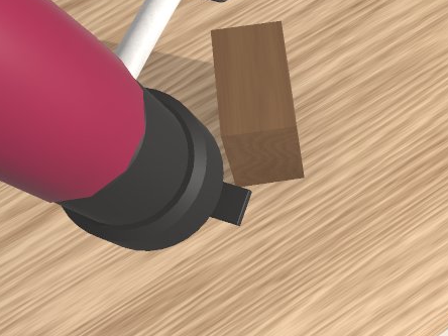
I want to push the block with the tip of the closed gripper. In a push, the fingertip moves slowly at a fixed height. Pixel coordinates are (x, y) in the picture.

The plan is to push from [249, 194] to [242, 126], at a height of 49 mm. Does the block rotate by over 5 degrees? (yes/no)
yes

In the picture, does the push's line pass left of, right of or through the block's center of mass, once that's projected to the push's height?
Left of it

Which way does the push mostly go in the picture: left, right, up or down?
up
